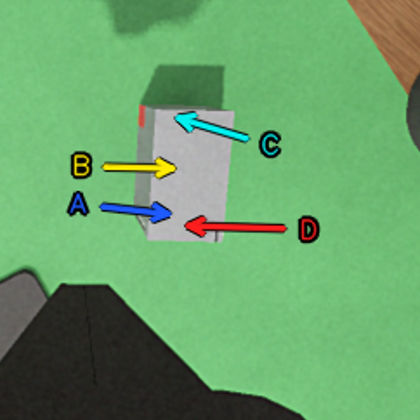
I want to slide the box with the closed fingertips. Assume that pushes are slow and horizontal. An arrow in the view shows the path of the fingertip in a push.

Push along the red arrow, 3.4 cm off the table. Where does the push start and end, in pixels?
From (283, 228) to (188, 225)

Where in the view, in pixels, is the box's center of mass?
(177, 168)

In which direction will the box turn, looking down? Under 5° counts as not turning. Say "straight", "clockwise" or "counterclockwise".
clockwise
